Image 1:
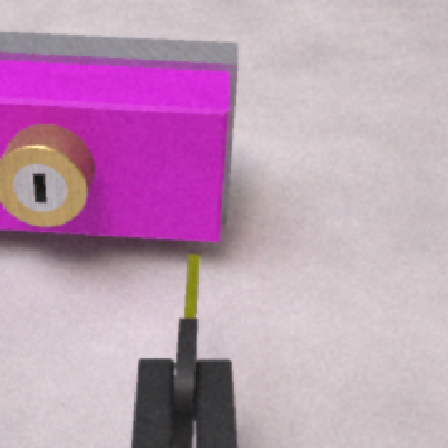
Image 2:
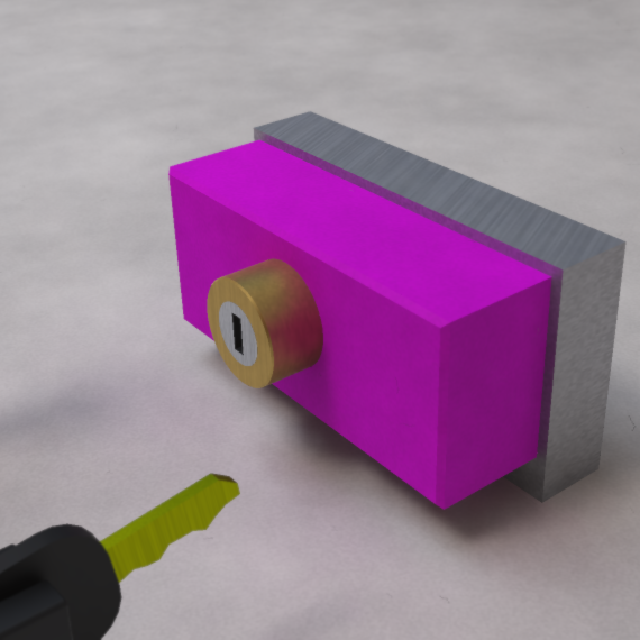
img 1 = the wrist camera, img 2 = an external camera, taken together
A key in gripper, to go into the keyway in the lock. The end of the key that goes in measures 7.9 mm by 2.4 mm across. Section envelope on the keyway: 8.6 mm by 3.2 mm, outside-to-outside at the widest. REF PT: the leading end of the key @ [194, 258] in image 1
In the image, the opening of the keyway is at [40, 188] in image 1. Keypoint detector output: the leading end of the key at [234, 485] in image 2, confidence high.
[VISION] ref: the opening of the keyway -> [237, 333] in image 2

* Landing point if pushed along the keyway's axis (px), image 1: [199, 194]
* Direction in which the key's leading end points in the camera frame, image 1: [0.06, -0.64, 0.76]
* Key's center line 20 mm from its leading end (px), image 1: [190, 325]
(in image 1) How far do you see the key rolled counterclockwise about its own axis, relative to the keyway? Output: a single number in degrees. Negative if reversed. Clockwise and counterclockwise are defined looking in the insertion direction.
1
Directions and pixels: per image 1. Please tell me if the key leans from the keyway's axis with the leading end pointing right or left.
Left
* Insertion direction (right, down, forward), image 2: [0.80, -0.32, 0.51]
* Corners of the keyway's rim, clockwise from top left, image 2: [232, 312], [240, 318], [243, 355], [234, 349]
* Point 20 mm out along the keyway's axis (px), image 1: [21, 231]
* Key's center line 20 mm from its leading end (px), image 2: [129, 551]
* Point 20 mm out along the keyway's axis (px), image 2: [151, 368]
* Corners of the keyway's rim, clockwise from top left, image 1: [32, 173], [45, 173], [47, 203], [35, 202]
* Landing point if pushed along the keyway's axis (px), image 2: [365, 421]
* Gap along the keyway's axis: 27.5 mm
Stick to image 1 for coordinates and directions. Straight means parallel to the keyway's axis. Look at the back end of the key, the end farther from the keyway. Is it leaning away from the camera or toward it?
Away
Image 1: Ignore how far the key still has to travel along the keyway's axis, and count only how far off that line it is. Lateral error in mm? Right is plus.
39.2 mm
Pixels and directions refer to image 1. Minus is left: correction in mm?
-39.2 mm
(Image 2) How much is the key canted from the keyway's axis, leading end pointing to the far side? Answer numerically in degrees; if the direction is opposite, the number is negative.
-5
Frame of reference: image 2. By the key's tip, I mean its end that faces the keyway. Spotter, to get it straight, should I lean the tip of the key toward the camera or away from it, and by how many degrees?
Away from the camera, 5°
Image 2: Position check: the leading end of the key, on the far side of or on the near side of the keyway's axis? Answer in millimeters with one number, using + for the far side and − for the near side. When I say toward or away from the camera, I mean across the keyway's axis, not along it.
-31.9
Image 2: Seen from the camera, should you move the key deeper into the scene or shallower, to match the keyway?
Deeper
